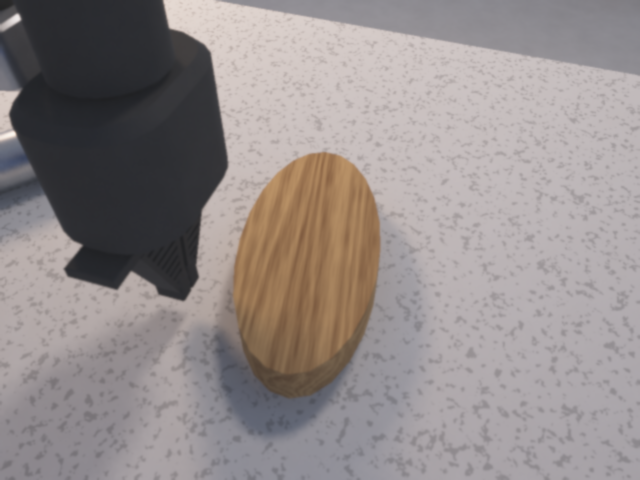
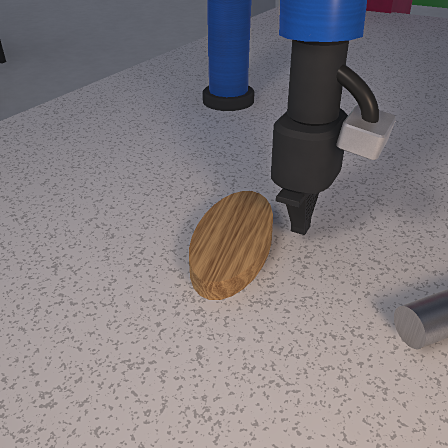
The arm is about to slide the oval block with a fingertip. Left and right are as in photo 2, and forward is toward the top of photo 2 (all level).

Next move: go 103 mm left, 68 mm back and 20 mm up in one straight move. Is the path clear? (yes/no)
no
